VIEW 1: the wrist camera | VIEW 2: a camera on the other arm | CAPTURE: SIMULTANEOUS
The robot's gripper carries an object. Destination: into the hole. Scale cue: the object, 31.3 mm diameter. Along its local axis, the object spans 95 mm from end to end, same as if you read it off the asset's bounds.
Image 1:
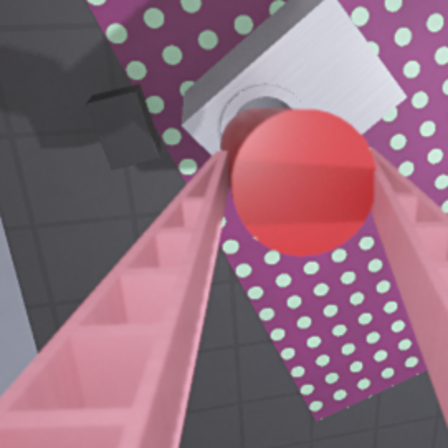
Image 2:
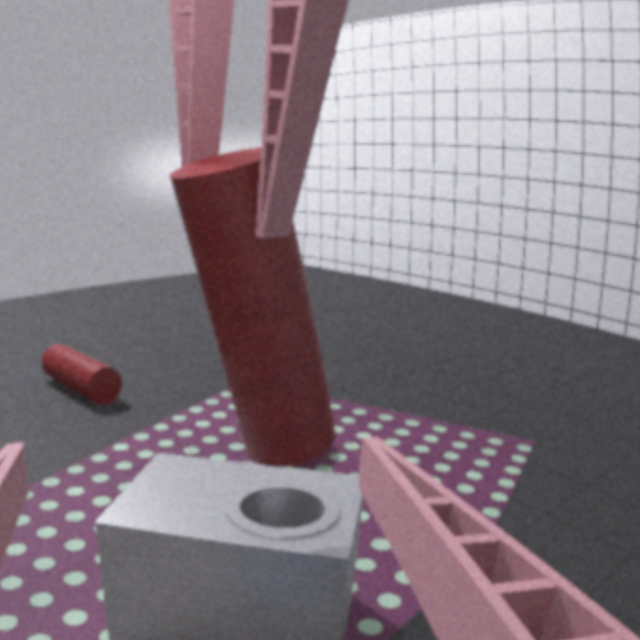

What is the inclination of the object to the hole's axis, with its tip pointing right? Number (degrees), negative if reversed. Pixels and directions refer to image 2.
12.2
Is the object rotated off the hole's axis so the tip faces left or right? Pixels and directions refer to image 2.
Right
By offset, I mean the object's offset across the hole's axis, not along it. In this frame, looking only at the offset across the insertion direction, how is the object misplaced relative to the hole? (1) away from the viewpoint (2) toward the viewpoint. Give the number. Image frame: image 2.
2
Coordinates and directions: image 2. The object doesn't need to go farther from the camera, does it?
Yes, it does.
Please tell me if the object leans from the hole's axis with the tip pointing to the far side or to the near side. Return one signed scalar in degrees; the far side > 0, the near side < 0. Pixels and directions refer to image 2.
11.3
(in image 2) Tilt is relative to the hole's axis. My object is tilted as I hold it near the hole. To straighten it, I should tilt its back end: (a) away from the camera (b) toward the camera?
a
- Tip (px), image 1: [258, 145]
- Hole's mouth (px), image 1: [265, 128]
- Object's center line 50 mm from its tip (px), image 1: [275, 159]
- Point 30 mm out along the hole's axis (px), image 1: [275, 152]
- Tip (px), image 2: [290, 439]
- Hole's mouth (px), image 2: [282, 506]
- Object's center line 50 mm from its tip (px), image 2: [259, 304]
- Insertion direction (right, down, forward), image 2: [0.03, 0.93, 0.38]
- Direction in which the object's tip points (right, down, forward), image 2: [0.26, 0.82, 0.51]
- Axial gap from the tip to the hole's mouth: 30 mm
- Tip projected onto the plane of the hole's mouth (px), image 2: [287, 516]
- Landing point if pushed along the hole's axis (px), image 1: [250, 122]
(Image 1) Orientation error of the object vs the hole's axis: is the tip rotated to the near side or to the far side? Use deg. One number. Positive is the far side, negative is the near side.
15.9
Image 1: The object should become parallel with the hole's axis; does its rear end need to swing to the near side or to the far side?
Far side
